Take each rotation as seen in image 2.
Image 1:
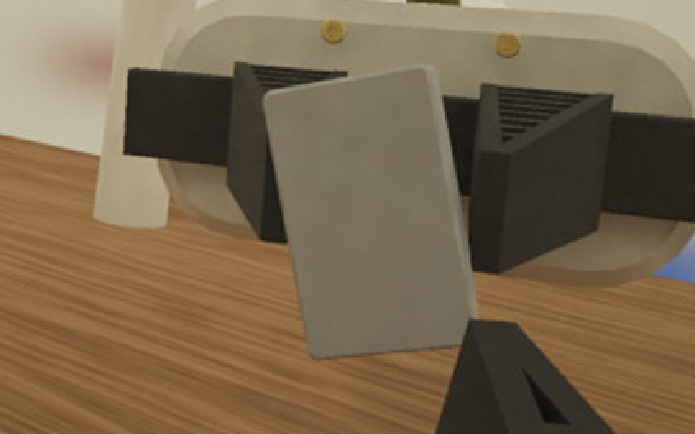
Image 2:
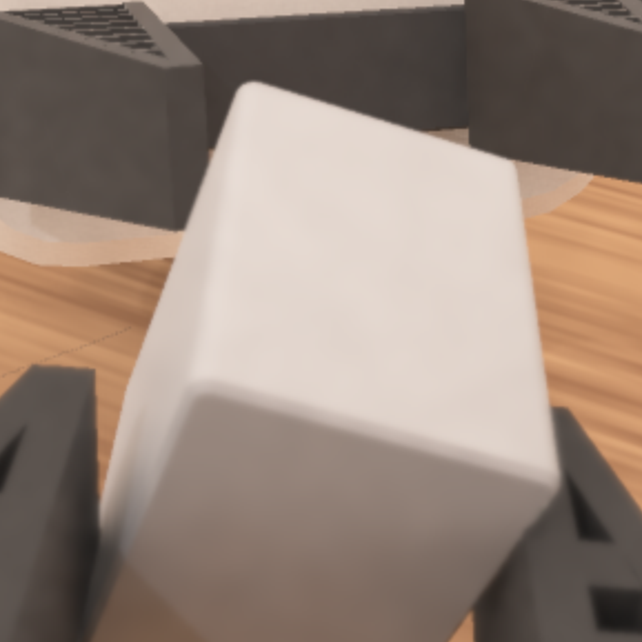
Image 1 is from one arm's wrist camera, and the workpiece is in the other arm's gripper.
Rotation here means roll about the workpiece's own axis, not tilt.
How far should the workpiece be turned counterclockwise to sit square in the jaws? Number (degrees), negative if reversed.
+15
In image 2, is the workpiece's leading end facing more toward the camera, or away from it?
Away
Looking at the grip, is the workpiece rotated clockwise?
Yes
